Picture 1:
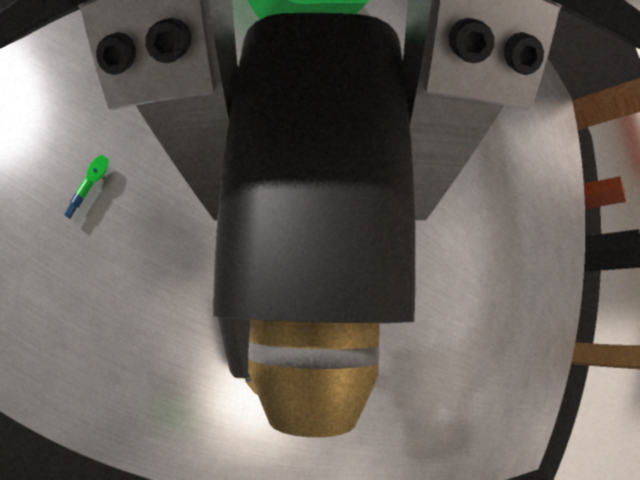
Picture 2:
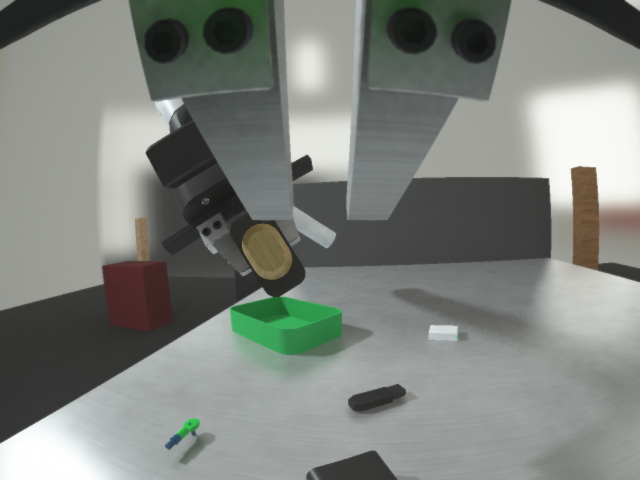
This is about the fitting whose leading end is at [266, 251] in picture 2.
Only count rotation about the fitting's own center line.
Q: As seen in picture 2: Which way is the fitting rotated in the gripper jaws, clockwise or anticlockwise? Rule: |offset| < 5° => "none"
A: none
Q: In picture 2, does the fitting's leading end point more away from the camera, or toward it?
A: Toward
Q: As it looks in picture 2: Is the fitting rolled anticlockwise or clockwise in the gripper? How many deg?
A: 0°
